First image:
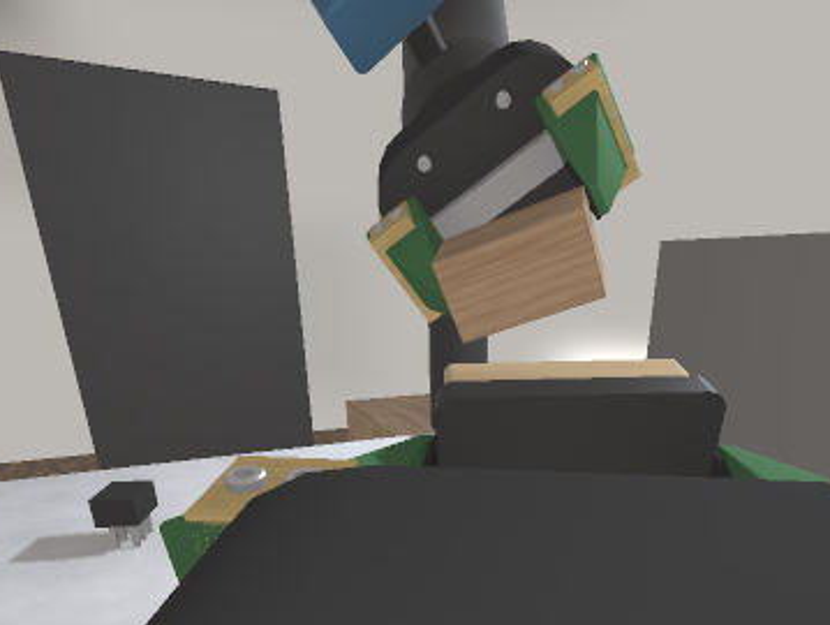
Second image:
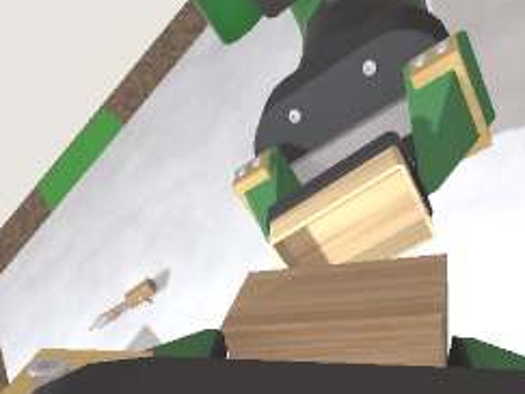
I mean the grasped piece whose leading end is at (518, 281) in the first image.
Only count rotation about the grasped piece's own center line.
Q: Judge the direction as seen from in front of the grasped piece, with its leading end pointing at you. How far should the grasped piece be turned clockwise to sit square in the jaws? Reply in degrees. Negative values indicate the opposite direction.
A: -12
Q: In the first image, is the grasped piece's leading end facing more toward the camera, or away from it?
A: toward
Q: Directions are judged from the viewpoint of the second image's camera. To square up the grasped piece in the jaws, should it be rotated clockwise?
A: yes
